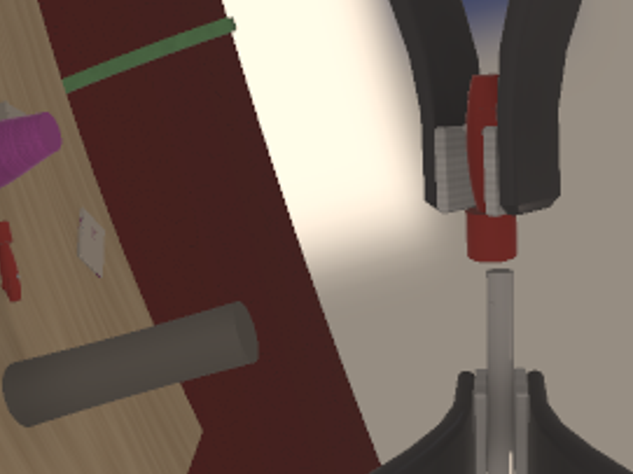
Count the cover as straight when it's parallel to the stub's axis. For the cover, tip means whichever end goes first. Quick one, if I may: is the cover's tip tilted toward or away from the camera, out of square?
Away
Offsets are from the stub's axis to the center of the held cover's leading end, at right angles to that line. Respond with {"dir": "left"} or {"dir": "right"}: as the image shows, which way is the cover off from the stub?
{"dir": "left"}
